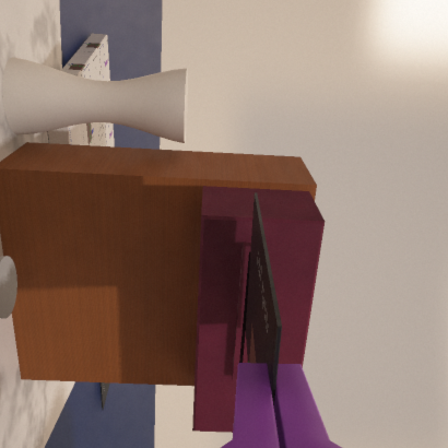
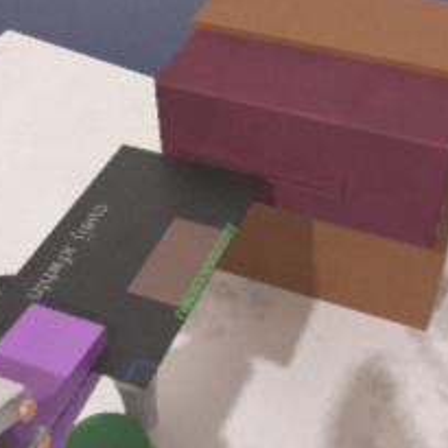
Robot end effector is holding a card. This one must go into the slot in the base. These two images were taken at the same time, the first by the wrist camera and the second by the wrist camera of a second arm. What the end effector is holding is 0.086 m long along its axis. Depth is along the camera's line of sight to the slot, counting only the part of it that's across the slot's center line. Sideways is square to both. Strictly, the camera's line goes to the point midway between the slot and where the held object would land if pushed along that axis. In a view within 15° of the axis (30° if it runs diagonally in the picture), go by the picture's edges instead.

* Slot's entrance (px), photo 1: (245, 317)
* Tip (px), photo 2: (192, 160)
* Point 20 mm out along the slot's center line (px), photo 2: (233, 210)
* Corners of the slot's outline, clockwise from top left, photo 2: (185, 153), (331, 190), (330, 193), (186, 156)
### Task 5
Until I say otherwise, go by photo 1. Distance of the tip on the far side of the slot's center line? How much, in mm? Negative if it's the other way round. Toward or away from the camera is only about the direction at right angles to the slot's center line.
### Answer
-22.3
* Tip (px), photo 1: (250, 266)
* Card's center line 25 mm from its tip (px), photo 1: (254, 299)
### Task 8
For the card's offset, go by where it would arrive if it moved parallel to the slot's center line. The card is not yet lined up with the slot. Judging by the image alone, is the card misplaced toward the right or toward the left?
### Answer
Toward the right
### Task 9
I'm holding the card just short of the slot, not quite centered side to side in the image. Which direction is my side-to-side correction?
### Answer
Leftward.
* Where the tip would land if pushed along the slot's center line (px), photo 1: (250, 263)
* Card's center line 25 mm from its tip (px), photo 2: (159, 208)
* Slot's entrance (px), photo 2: (256, 172)
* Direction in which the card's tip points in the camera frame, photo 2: [0.37, -0.61, 0.70]
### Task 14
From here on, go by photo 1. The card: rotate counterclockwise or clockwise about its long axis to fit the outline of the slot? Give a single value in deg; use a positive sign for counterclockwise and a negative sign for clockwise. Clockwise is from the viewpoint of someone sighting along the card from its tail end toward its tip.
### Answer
-1
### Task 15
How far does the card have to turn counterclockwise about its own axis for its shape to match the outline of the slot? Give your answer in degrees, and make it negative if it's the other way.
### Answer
-1
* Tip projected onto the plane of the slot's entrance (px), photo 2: (195, 156)
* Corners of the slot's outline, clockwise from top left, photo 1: (248, 254), (252, 254), (241, 373), (238, 373)
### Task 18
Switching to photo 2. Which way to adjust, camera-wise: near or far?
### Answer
Near.
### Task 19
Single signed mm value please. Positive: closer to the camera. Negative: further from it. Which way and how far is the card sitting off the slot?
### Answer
-9.8
